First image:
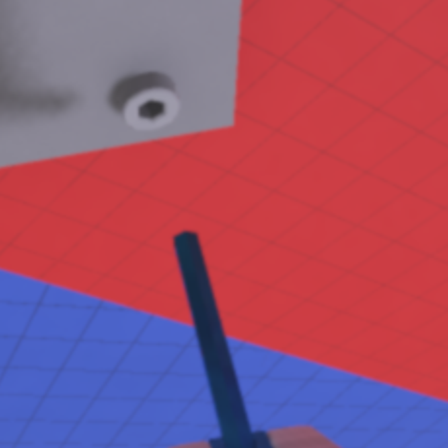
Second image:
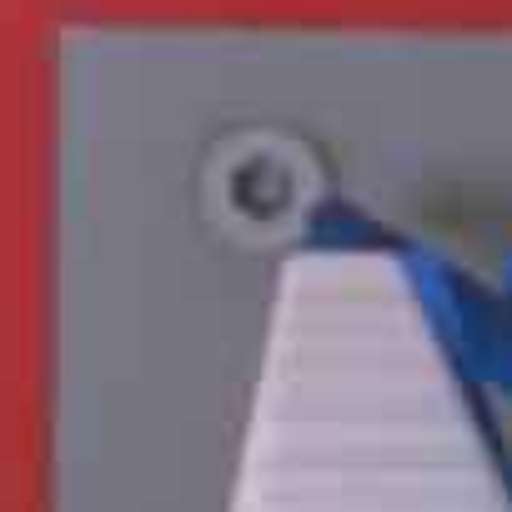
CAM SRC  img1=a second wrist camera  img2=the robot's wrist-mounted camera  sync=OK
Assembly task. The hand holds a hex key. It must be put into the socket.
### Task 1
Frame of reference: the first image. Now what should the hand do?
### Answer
It's lined up and straight, so push it straight in.
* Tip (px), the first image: (184, 237)
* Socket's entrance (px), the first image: (151, 111)
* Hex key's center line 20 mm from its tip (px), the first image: (213, 346)
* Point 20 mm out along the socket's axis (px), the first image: (174, 200)
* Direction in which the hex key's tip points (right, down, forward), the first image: [-0.09, -0.80, 0.60]
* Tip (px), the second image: (332, 226)
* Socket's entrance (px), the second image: (264, 189)
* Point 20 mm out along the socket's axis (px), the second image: (311, 215)
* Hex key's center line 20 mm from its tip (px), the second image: (401, 272)
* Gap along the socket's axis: 27.5 mm
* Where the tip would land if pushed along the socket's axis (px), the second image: (264, 189)
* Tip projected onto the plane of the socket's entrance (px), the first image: (151, 111)

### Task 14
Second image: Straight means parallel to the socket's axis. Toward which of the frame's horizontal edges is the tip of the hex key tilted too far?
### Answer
Toward the top edge

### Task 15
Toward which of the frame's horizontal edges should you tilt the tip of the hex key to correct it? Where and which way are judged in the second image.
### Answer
Toward the bottom edge
